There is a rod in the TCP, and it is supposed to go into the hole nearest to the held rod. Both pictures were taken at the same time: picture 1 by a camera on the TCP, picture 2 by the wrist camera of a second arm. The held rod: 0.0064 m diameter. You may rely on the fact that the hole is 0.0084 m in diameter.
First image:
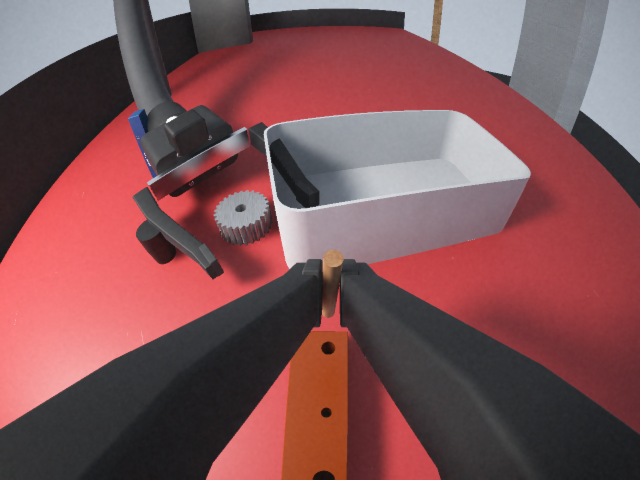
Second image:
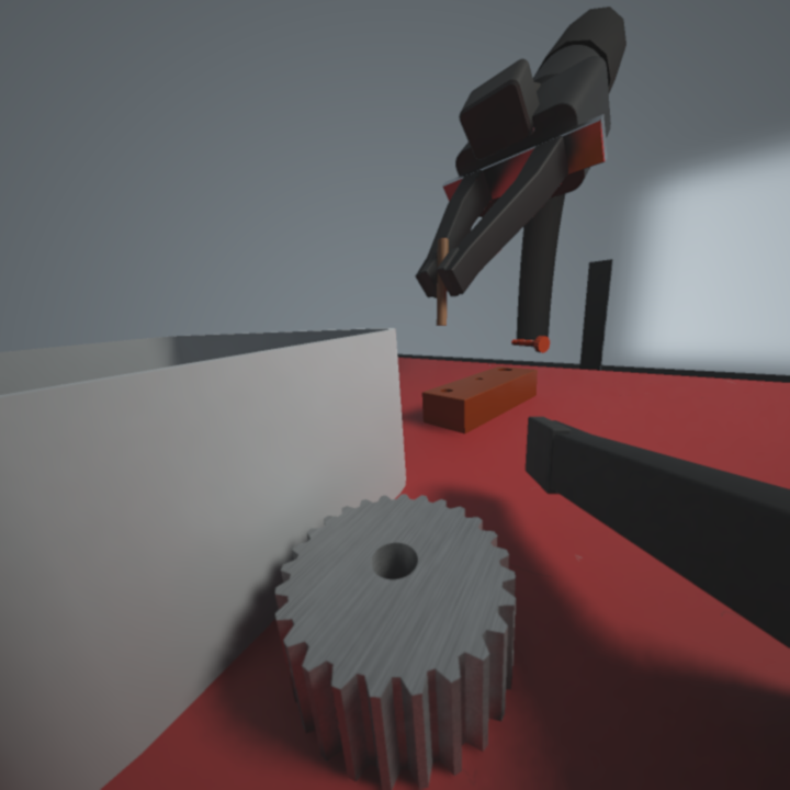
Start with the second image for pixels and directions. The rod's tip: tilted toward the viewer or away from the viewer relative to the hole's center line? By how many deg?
7.7 degrees toward
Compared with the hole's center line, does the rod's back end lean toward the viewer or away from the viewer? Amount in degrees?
7.7 degrees away
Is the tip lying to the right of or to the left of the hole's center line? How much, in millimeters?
2.1 mm left
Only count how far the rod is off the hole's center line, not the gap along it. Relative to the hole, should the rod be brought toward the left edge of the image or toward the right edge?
It should be brought toward the right edge.
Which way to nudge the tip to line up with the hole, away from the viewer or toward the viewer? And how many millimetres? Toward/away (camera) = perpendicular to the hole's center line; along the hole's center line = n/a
2.3 mm away
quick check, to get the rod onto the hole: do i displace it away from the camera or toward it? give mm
away from the camera, 2.3 mm
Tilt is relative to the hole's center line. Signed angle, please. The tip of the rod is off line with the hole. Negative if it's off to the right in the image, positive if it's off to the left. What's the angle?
2.7°
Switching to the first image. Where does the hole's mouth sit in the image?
(328, 348)
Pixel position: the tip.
(328, 311)
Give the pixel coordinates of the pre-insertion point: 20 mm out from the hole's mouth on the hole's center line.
(328, 335)
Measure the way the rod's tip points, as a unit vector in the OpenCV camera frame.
[-0.01, 0.55, 0.83]
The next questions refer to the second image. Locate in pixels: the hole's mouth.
(446, 390)
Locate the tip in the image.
(441, 325)
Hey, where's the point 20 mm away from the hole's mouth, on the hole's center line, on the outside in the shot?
(445, 360)
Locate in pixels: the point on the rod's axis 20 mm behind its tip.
(442, 292)
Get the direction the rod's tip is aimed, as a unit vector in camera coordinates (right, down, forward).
[0.00, 0.99, 0.14]
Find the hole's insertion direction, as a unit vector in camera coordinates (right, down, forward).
[0.07, 0.96, 0.27]
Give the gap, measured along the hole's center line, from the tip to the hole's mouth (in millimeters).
42.3
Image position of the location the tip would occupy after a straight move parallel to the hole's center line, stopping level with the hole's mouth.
(443, 391)
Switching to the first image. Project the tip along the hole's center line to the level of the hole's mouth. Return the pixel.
(328, 343)
